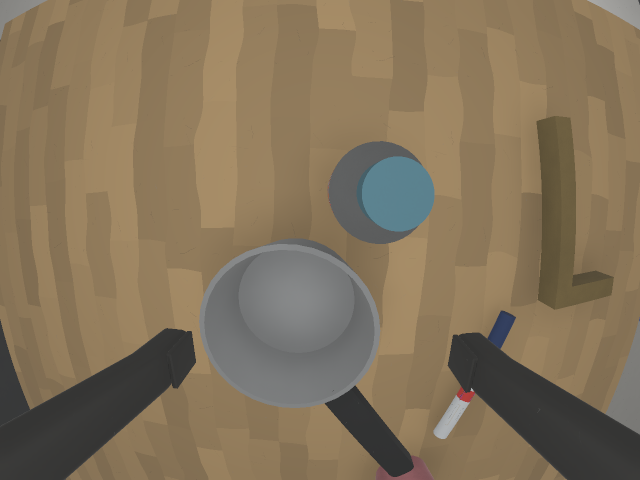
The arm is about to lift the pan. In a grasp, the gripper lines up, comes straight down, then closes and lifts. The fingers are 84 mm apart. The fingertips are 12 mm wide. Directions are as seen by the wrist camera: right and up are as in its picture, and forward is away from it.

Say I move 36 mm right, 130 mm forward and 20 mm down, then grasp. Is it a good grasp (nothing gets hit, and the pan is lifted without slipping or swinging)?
Yes.

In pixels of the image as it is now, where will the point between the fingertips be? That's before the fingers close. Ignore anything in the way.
[370, 317]

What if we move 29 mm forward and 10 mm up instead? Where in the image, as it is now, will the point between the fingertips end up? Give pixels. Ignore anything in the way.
[321, 306]

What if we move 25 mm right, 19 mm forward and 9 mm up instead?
[388, 312]
